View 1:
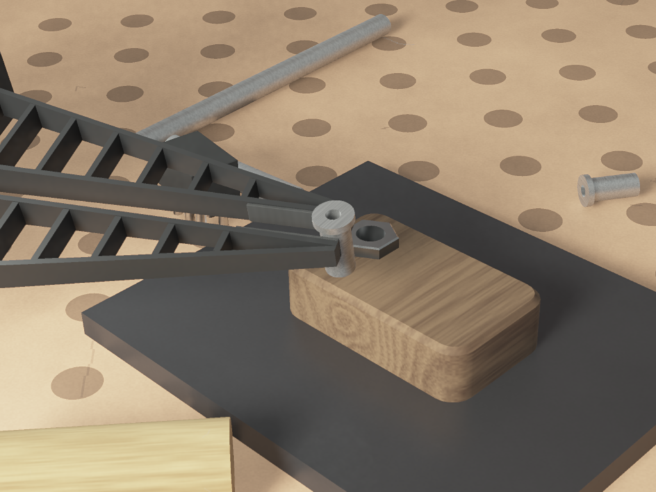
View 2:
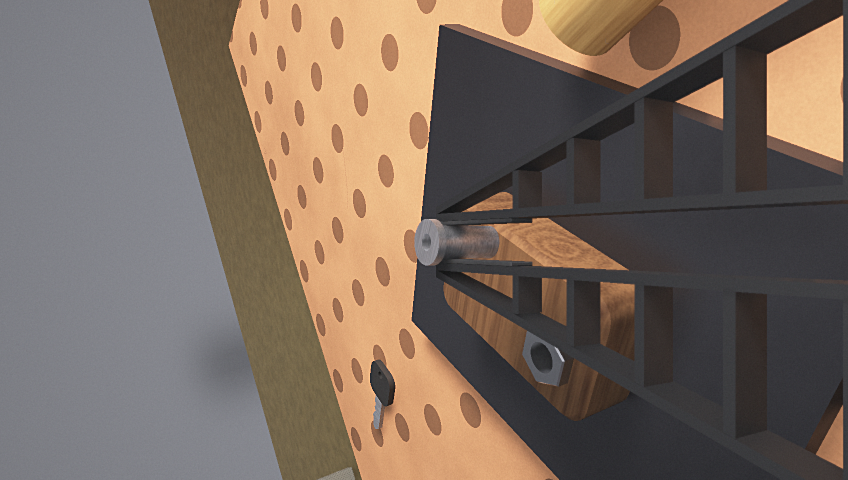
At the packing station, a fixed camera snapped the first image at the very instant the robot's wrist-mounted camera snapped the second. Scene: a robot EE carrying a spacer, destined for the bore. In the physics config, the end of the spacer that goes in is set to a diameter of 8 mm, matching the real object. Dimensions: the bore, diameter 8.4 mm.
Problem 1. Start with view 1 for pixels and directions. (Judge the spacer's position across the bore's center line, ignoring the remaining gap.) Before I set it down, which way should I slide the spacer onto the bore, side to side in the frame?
Right
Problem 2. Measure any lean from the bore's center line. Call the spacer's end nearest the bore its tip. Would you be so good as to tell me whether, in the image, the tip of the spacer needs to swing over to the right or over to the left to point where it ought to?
It needs to swing 5° over to the left.
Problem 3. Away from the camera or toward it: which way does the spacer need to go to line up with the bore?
away
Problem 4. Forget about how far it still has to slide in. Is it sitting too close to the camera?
Yes
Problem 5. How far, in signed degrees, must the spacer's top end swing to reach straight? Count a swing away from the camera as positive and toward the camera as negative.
+10°
